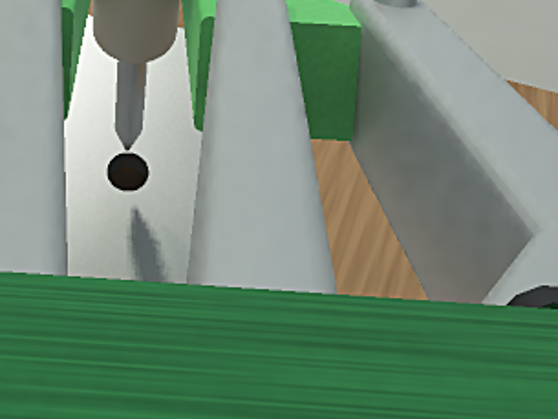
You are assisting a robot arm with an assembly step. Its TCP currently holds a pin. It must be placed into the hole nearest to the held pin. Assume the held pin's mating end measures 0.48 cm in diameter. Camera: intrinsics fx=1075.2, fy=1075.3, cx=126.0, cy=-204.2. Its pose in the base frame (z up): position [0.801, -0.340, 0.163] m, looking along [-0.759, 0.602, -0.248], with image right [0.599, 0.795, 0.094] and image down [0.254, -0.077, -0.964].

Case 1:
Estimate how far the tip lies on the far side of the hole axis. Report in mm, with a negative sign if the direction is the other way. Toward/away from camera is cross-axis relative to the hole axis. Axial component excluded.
0

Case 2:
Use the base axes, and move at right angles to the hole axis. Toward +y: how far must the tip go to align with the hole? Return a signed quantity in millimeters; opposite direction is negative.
0

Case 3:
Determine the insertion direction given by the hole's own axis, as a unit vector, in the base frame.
[-0.34, 0.32, -0.88]

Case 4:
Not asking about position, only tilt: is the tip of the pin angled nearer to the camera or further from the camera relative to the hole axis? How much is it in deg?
0°
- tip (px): (127, 149)
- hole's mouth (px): (127, 171)
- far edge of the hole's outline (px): (129, 152)
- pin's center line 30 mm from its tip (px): (133, 47)
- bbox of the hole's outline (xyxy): [106, 152, 148, 191]
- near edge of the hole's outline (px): (126, 191)
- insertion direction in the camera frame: [-0.03, 0.74, 0.67]
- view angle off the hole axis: 29°
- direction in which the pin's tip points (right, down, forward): [-0.03, 0.74, 0.67]
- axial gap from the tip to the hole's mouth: 8 mm
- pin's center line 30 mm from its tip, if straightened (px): (133, 48)
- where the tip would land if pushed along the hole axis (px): (125, 172)
